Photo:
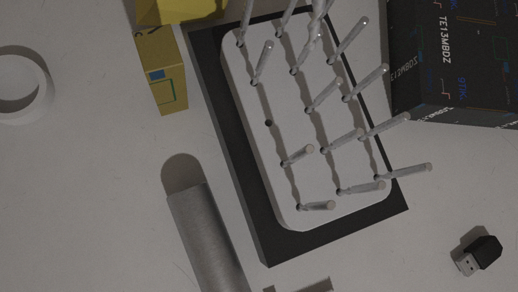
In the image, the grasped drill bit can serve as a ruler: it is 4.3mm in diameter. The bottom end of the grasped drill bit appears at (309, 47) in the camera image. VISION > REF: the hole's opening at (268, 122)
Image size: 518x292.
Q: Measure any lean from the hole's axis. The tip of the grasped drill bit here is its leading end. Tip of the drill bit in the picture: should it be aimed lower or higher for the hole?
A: higher
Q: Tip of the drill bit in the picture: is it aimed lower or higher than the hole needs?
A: lower
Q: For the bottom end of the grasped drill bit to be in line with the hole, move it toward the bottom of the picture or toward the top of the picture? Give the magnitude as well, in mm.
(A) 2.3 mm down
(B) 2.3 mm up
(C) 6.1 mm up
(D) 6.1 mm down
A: D
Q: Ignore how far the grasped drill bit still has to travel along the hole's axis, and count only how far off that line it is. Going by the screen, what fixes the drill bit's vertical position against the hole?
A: Bring it lower
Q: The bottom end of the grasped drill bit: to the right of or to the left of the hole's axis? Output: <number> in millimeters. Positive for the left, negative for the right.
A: 0.9
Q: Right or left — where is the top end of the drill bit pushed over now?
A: It is pushed over to the left.
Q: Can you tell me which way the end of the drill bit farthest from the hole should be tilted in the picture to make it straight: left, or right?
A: Right
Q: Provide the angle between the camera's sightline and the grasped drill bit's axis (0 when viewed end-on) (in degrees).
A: 37
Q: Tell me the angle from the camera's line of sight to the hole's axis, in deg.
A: 20
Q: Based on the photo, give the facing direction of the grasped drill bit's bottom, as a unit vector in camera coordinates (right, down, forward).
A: [0.02, 0.34, 0.94]
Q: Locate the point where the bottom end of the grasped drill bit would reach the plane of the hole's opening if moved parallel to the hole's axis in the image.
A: (267, 112)
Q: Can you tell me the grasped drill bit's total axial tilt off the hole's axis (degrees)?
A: 14
